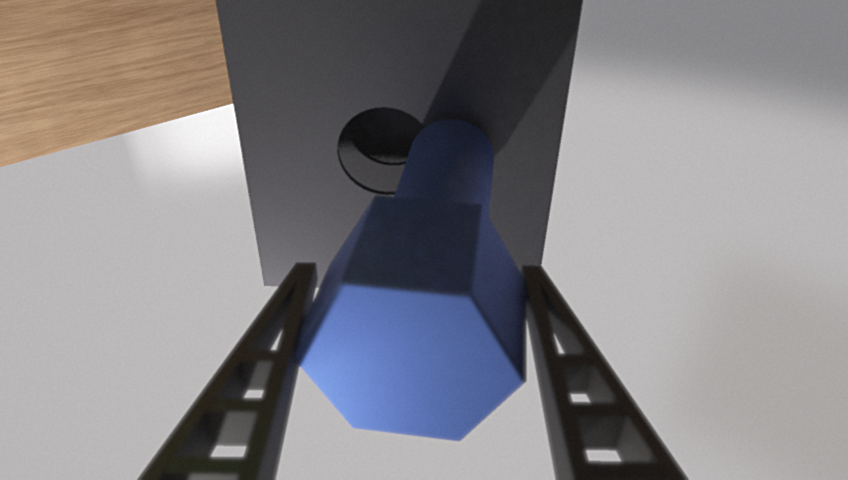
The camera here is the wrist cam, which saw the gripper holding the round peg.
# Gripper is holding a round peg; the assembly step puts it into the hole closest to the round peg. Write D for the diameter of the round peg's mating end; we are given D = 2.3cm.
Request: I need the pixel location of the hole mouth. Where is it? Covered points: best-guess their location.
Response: [385, 153]

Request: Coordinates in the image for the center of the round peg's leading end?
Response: [451, 158]

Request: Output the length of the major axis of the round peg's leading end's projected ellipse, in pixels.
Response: 84 px

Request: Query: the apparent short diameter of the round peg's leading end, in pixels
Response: 75 px

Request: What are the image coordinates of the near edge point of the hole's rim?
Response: [388, 107]

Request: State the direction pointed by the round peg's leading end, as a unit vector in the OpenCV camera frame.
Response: [0.14, -0.56, 0.82]

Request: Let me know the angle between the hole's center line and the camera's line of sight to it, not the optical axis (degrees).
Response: 27 deg

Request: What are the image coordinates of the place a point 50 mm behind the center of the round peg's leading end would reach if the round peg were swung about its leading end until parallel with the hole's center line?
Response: [451, 269]

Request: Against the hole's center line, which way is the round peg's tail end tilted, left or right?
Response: Left

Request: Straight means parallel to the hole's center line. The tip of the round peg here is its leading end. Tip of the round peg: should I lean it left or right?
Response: Left.

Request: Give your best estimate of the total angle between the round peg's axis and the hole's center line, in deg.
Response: 6 deg
